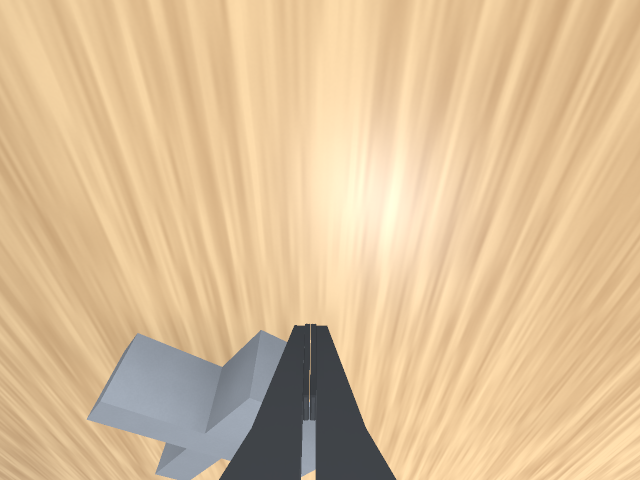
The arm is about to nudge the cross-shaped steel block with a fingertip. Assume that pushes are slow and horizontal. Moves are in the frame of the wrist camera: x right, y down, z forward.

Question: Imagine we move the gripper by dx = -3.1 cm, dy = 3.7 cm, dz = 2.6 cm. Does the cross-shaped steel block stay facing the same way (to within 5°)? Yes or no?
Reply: Yes

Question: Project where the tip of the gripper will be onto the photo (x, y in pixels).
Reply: (242, 402)

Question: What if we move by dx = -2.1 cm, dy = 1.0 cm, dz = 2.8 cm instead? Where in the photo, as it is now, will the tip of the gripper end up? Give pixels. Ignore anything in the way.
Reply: (264, 338)

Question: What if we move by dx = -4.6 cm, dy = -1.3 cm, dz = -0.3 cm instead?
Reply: (179, 300)
